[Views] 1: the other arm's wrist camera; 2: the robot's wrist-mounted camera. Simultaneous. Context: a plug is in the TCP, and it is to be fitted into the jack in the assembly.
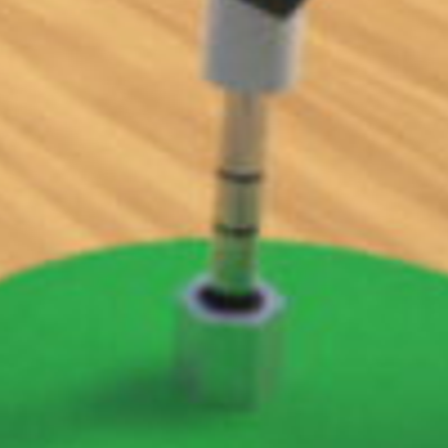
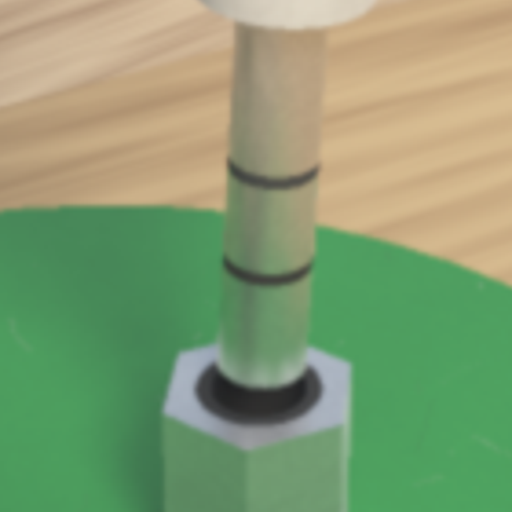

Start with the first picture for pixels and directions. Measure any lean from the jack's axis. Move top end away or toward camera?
toward
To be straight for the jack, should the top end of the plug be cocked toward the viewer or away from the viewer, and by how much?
Toward the viewer, 3°
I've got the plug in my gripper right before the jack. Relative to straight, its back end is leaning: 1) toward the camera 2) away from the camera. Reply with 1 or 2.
2
